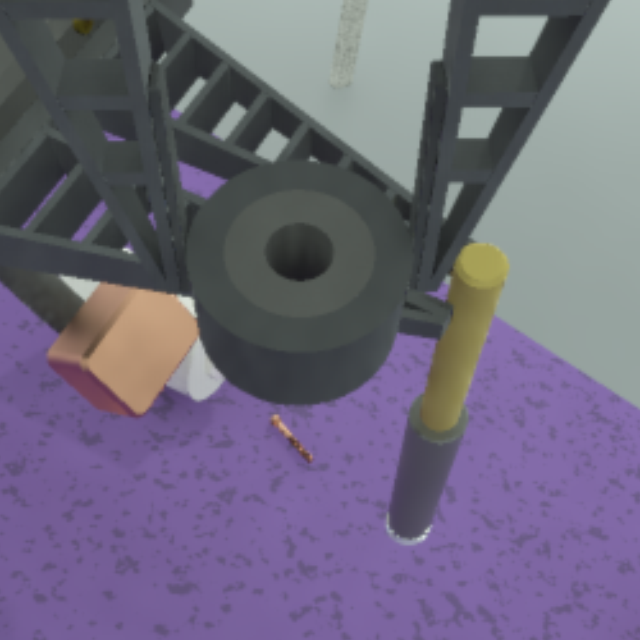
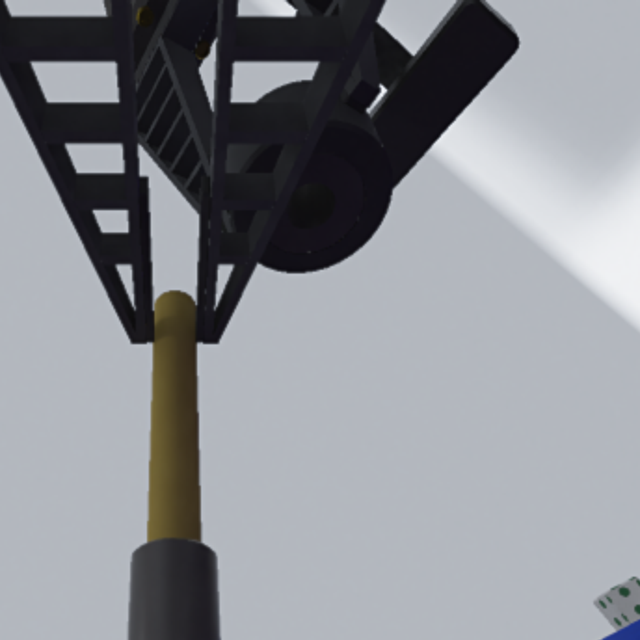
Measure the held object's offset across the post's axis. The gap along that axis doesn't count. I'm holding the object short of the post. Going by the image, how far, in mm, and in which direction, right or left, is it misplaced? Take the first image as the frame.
29 mm, left
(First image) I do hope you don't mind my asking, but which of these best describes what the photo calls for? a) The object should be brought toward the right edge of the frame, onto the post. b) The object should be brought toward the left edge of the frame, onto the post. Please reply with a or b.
a
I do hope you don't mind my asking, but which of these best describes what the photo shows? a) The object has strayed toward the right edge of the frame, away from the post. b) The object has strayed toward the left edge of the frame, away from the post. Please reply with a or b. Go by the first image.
b
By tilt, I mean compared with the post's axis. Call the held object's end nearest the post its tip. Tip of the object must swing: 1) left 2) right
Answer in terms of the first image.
2
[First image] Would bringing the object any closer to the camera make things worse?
Yes
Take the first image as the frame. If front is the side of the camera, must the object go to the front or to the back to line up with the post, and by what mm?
To the back, 17 mm.
